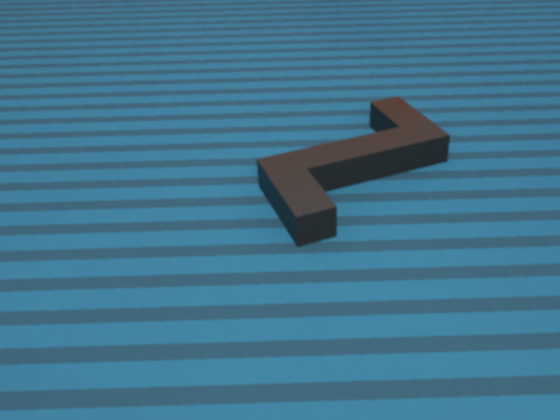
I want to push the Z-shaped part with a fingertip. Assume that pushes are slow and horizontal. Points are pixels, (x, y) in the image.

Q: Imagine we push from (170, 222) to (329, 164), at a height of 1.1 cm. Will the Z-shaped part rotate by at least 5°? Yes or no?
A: No
